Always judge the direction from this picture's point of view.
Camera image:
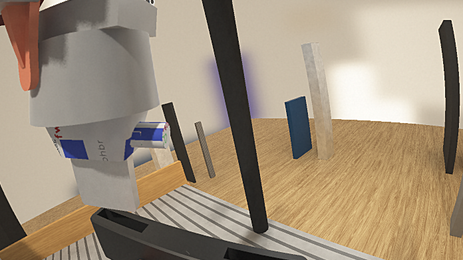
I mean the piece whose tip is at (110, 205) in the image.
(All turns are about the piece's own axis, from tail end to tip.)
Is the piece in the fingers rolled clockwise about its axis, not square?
no
